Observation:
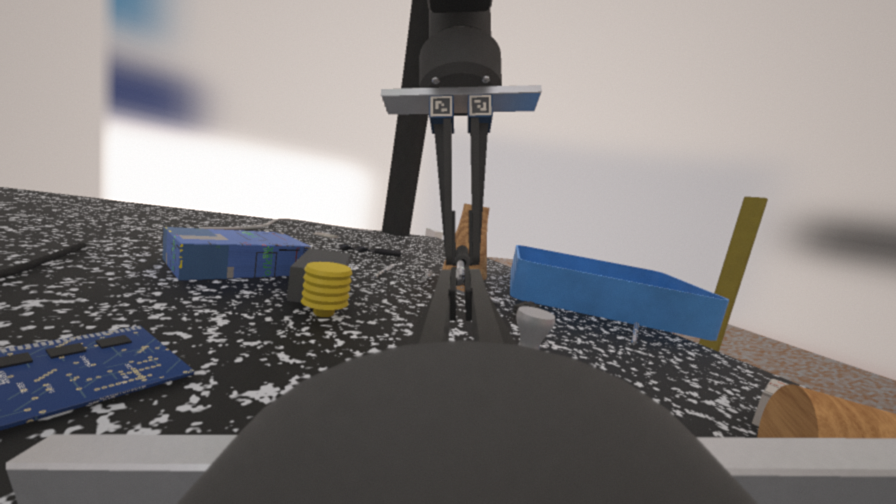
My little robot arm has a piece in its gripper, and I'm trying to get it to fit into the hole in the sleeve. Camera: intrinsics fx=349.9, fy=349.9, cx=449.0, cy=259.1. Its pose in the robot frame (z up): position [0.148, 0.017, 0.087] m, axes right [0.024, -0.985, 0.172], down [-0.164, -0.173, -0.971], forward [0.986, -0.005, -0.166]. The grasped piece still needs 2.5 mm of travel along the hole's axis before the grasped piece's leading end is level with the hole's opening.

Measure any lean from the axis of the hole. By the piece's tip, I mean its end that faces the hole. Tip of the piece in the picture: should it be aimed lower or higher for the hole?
higher
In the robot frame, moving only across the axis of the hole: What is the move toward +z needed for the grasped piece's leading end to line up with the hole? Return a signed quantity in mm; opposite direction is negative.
0.4
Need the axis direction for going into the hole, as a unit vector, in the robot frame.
[1.00, 0.00, 0.03]
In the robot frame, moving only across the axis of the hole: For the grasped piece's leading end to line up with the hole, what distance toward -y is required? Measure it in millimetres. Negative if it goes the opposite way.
1.3
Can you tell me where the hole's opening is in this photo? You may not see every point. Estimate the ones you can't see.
(462, 262)
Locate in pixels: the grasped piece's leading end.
(460, 263)
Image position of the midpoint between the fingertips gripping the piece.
(460, 279)
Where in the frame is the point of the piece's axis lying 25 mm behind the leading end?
(460, 269)
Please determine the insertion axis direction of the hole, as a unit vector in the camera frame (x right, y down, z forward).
[0.03, -0.19, 0.98]
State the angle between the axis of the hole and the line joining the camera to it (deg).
11
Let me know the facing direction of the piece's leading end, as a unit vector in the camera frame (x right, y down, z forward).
[0.03, -0.11, 0.99]
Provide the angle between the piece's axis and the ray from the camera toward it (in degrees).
7
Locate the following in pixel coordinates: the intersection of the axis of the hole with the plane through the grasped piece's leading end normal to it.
(462, 263)
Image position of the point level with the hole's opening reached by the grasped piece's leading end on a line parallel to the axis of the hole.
(460, 262)
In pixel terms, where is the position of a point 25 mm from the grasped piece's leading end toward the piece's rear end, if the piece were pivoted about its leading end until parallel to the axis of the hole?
(460, 272)
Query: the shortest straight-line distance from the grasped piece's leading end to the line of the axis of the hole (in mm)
1.4
